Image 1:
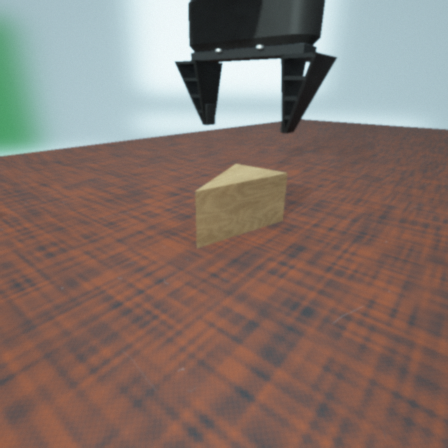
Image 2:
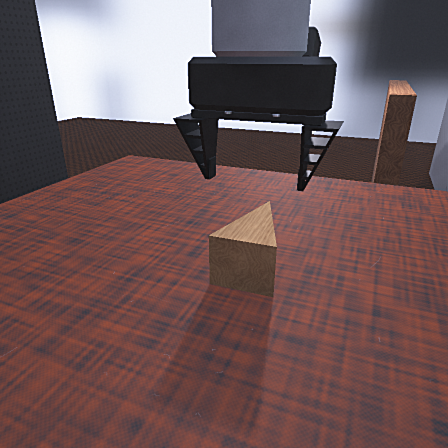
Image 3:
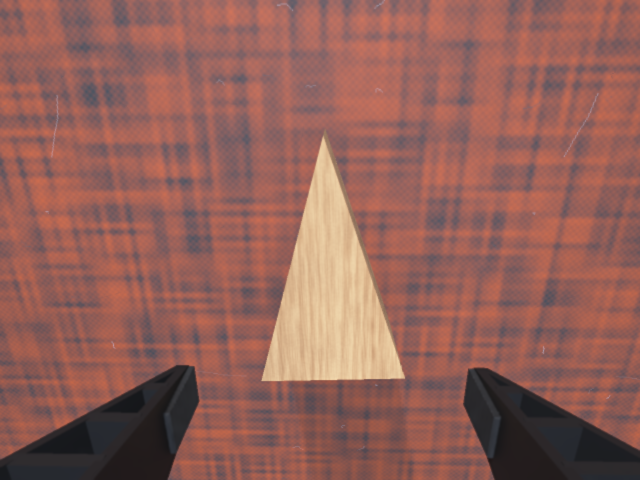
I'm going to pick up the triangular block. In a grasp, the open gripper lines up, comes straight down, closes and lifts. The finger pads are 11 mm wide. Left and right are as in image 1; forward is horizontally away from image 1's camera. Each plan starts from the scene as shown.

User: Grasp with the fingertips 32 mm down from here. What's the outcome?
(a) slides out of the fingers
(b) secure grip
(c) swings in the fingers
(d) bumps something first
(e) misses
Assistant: e

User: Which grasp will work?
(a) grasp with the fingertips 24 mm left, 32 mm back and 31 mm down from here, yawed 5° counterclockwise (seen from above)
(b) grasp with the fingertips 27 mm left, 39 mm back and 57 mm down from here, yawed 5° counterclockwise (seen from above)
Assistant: (b)

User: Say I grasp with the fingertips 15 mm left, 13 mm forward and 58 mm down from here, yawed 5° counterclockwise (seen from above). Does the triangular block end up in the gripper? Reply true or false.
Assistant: false

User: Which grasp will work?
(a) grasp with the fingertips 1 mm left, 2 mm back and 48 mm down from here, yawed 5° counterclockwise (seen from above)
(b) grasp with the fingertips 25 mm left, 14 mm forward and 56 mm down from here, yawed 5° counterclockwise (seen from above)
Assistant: (a)

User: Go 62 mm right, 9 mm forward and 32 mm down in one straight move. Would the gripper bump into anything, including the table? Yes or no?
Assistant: No

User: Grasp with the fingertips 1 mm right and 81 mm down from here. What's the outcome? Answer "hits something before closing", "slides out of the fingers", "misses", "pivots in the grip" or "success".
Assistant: hits something before closing

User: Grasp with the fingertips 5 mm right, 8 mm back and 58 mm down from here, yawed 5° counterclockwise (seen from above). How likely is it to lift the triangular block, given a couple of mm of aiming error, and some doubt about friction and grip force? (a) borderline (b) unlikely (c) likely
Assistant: c

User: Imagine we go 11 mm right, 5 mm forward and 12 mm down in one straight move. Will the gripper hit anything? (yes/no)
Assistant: no
